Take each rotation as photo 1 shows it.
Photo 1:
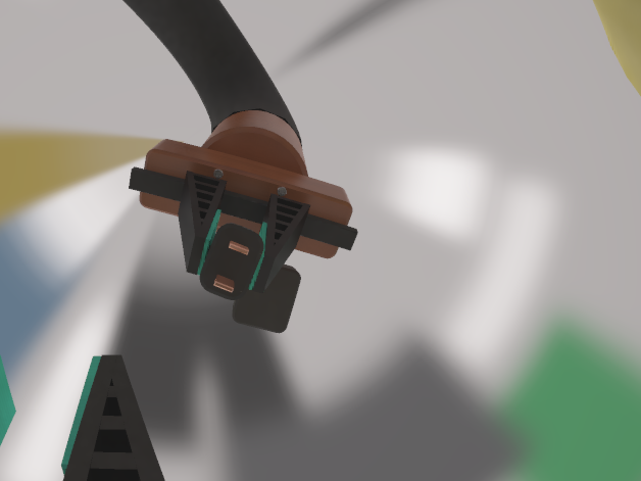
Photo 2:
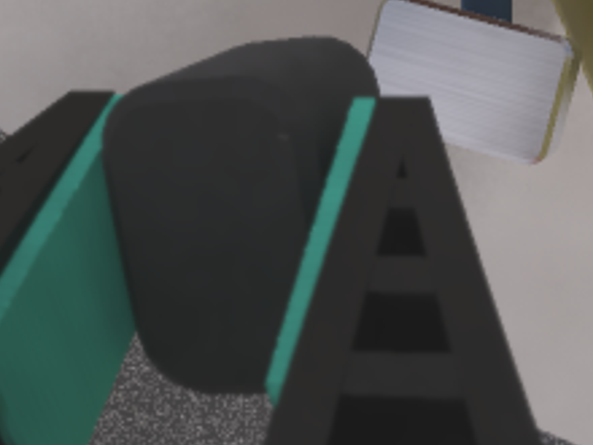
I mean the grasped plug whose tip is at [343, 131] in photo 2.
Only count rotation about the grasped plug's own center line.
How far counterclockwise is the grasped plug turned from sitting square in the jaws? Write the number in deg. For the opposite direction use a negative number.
-5.9

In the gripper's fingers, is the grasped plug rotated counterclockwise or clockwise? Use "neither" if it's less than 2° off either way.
clockwise
